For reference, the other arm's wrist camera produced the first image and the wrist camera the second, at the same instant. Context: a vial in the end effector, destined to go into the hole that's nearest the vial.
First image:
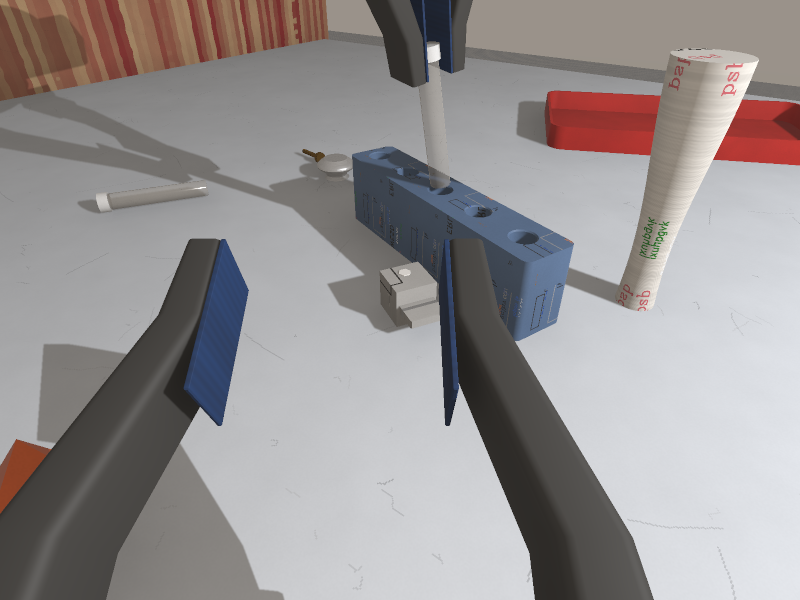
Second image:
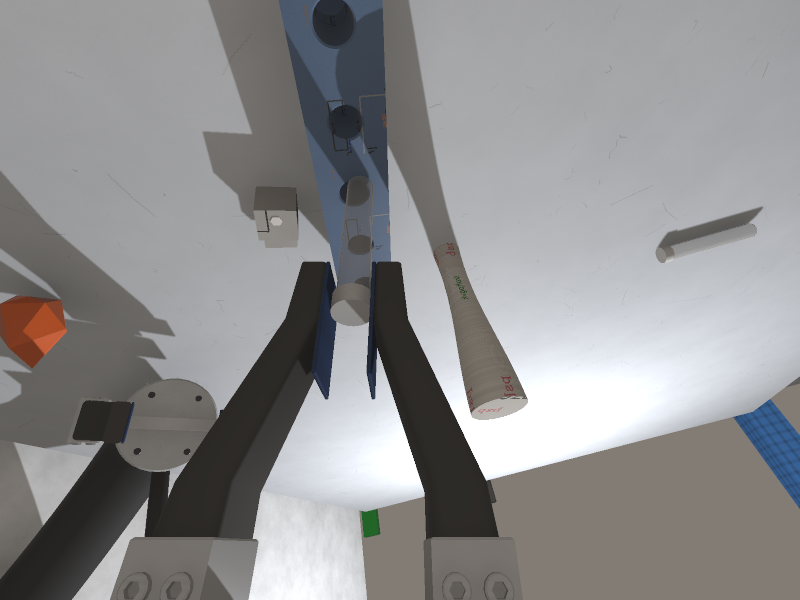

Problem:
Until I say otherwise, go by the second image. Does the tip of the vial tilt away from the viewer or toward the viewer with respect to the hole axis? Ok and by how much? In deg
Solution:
4° away
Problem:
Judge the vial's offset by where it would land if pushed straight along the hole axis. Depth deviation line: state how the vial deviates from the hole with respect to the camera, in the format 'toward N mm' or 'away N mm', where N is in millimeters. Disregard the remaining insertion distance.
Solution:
toward 4.2 mm
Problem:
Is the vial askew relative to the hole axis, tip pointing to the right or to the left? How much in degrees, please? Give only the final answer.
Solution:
8° right
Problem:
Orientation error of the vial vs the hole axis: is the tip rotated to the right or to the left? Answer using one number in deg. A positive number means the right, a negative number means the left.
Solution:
+8
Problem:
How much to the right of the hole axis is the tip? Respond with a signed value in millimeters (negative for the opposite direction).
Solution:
+3.4
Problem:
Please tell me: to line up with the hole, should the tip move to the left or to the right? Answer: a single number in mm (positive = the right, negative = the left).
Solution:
-3.4
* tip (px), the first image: [440, 184]
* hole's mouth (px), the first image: [440, 189]
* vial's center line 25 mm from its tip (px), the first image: [435, 142]
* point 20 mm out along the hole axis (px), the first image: [441, 155]
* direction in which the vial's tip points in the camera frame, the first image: [0.15, 0.80, 0.59]
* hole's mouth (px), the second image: [354, 193]
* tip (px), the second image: [360, 186]
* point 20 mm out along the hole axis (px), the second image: [358, 221]
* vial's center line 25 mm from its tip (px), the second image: [358, 219]
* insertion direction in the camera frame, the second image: [-0.17, -0.78, 0.60]
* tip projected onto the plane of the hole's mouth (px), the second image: [360, 184]
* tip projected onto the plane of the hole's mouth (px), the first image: [440, 185]
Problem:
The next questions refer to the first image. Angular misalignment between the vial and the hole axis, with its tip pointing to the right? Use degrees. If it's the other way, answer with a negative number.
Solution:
+8
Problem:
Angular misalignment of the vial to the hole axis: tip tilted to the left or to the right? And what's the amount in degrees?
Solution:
8° right
